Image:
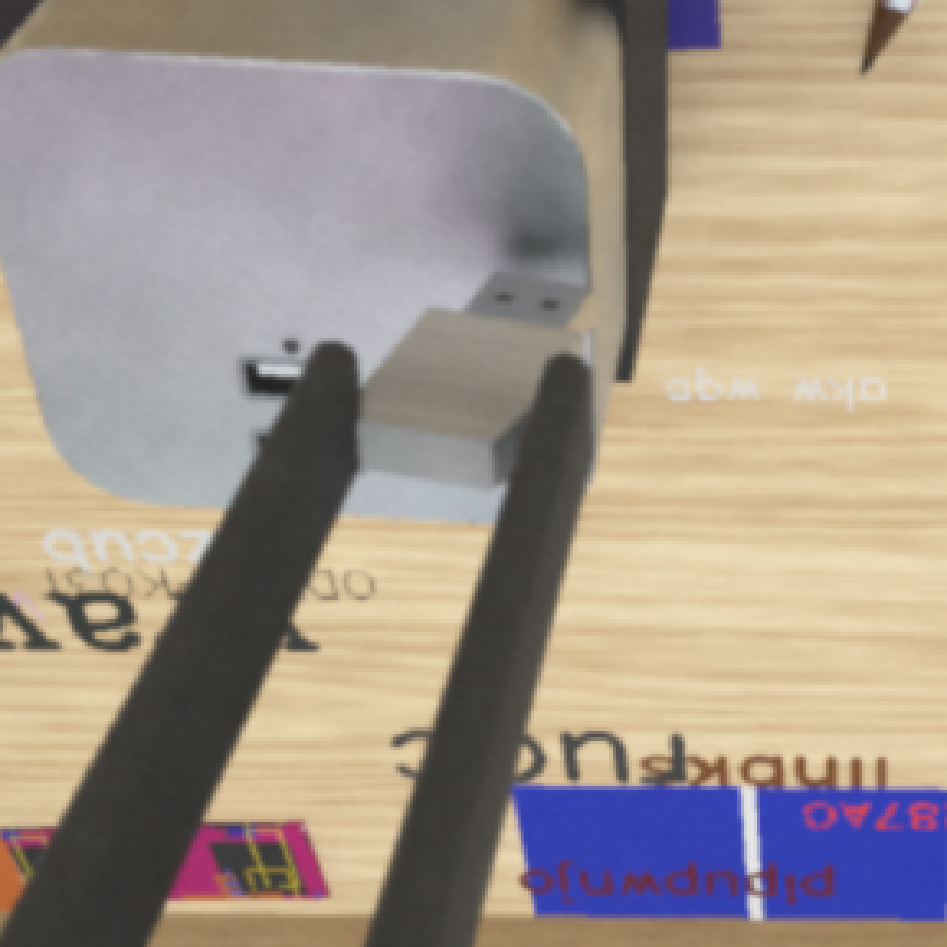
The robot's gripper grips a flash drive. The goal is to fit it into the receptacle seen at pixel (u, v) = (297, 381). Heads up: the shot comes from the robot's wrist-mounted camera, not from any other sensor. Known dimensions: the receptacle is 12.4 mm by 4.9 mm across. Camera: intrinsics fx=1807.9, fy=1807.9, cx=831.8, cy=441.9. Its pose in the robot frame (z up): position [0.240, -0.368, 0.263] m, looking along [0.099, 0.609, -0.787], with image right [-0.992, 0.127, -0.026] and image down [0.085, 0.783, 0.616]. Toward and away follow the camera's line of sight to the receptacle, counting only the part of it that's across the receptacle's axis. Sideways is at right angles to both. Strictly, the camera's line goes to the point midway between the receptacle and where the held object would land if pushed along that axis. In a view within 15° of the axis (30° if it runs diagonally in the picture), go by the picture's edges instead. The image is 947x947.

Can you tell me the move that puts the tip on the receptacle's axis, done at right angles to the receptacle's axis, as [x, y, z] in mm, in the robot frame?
[33.9, 11.6, 0.0]
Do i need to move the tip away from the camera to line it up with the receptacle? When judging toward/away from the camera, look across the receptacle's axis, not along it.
Yes
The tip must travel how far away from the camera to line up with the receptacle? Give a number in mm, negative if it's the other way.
27.4
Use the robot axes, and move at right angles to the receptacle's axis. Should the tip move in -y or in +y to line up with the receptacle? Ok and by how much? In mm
+y, 11.6 mm
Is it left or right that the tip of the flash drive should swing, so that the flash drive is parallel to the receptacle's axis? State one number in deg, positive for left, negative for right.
12
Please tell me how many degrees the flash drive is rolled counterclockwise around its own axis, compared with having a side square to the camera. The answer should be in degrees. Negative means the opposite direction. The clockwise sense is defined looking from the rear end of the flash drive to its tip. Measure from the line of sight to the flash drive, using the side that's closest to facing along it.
33
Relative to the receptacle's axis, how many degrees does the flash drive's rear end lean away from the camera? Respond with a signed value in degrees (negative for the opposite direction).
-1
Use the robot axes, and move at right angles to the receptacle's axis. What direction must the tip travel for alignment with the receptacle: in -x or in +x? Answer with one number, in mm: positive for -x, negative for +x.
-33.9
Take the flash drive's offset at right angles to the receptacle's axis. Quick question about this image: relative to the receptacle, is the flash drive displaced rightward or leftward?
It's displaced rightward.
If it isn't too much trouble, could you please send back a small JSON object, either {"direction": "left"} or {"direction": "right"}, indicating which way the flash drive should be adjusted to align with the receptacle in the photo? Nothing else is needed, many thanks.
{"direction": "left"}
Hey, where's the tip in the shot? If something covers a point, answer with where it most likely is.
x=545, y=295
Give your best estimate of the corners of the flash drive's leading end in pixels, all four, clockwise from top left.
x=493, y=270, x=595, y=286, x=596, y=321, x=495, y=305
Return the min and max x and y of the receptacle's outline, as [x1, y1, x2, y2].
[242, 361, 351, 400]
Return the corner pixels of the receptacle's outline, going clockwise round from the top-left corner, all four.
x=242, y=361, x=346, y=367, x=351, y=400, x=248, y=394
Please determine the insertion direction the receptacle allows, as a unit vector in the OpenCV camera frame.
[0.03, -0.62, 0.79]
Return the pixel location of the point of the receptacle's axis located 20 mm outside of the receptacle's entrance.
x=251, y=486
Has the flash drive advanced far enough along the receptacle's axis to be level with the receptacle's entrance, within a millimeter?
No
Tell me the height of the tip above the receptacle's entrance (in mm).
4.5 mm
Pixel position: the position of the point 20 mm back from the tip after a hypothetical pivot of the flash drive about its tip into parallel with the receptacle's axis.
x=516, y=402
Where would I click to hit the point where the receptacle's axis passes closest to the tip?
x=287, y=403
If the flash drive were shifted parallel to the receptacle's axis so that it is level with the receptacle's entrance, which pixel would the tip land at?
x=551, y=273
